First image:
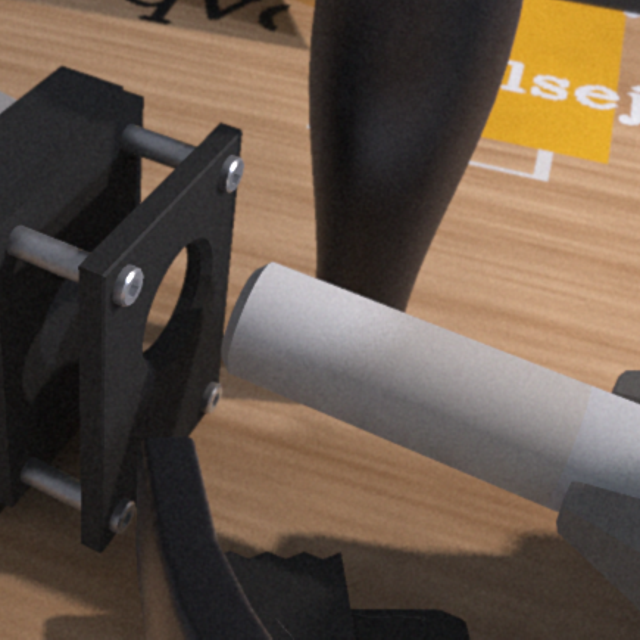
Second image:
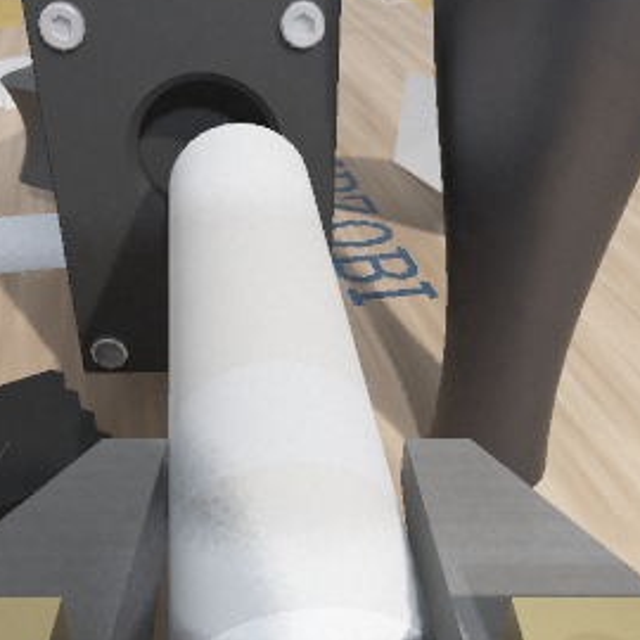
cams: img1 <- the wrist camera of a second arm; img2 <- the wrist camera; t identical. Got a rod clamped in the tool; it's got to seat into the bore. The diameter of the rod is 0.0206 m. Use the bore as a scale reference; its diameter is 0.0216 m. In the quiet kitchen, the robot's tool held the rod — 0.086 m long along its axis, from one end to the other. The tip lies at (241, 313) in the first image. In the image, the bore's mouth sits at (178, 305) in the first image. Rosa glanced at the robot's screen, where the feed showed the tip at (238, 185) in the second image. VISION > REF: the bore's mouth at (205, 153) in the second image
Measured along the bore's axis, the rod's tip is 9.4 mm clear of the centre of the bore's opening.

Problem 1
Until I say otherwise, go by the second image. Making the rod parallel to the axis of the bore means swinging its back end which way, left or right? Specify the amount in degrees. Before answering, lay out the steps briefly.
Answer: Tip at (238, 185)
50 mm back along its center line: (268, 401)
If it were straight, that would be at (231, 374)
The difference has a component of 39.2 px right
At about 9.7 px/mm, that's 39.2 / 9.7 = 4.0 mm
Its back end leans asin(4.0 / 50) = 5° that way, so its tip points left
Final answer: Left, 5 deg
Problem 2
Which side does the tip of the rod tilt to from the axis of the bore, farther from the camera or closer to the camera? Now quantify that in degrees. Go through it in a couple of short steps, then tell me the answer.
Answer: If it were straight, the rod would be seen about 22° from end-on
It's seen about 26° from end-on
Its back end leans 26 - 22 = 4° farther from the camera, so its tip points closer to the camera
Final answer: Closer, 4 deg
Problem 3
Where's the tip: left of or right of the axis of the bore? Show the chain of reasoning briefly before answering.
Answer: Tip at (238, 185), bore at (205, 153)
Gap along the axis ≈ 9.4 mm
Pushed straight in, it lands at (239, 162)
Its miss has a component of 35.1 px right
Scale that way ≈ 6.4 px/mm
Offset = 35.1 / 6.4 = 5.5 mm
Final answer: Right
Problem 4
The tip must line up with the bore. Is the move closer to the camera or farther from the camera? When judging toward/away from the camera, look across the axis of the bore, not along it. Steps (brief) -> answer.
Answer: The second image: tip at (238, 185), bore at (205, 153)
The first image: tip at (241, 313), bore at (178, 305)
Let g be the gap along the axis, d the offset away from the second image's camera, and s the offset to the right in the second image
s ≈ 5.5 mm
In the second image it looks 3.7 mm out along the axis: 0.34 g + 0.94 d - 0.05 s = 3.7
In the first image it looks 10.5 mm out along the axis: 0.94 g + 0.21 d + 0.26 s = 10.5
Solving: g = 9.5 mm, d = 0.8 mm
Final answer: Closer
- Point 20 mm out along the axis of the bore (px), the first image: (284, 348)
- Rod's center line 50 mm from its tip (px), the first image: (525, 429)
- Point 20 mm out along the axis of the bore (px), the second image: (198, 205)
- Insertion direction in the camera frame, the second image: [-0.03, -0.59, 0.81]
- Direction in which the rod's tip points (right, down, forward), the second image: [-0.10, -0.65, 0.76]
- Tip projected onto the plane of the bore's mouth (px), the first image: (193, 294)
